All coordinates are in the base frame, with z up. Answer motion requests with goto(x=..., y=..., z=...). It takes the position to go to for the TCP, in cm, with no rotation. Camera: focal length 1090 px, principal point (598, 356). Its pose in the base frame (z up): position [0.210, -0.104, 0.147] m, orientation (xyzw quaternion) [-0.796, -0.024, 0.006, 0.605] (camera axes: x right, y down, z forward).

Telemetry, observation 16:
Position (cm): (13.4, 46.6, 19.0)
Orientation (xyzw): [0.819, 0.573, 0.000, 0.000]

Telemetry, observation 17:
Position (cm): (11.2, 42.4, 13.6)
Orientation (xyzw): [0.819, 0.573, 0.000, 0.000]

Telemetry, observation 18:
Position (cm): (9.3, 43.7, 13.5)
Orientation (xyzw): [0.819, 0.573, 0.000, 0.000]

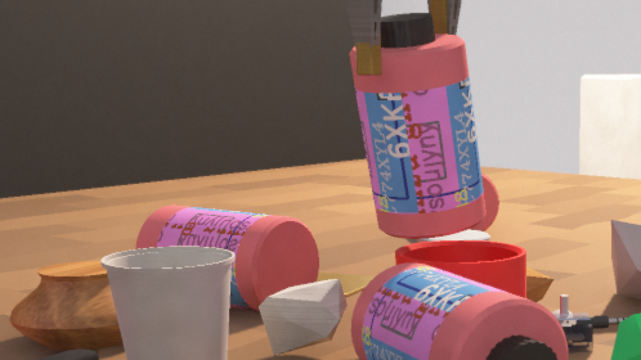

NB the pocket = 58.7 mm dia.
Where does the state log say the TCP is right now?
(9.3, 43.7, 13.5)

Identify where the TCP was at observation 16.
(13.4, 46.6, 19.0)
